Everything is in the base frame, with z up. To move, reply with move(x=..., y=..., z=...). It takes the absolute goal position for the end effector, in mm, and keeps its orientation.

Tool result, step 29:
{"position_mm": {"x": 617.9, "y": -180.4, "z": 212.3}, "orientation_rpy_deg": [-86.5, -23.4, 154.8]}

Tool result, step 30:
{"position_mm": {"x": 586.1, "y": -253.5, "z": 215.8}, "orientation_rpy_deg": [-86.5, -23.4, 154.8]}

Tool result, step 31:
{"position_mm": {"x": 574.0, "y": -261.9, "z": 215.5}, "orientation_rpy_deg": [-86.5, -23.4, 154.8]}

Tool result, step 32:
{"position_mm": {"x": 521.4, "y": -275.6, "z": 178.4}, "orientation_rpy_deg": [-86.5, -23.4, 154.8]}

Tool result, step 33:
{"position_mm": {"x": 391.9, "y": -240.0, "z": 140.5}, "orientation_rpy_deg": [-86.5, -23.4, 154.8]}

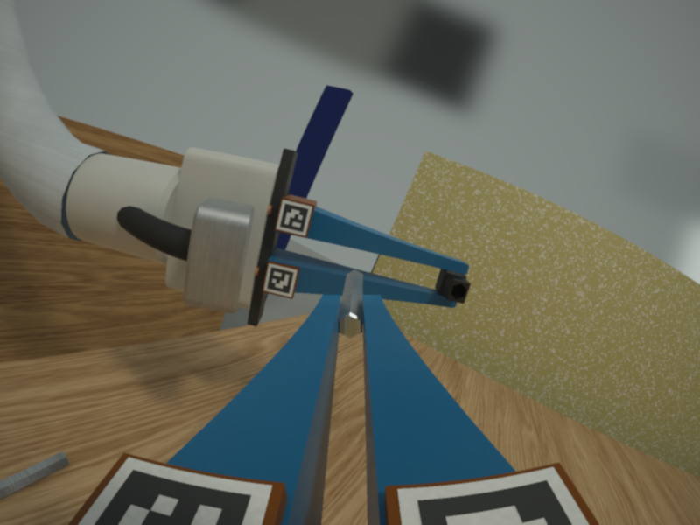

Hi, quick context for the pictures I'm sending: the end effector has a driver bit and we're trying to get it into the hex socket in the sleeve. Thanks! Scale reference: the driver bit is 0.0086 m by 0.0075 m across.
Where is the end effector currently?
{"x": 391.9, "y": -240.0, "z": 140.5}
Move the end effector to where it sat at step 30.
move(x=586.1, y=-253.5, z=215.8)
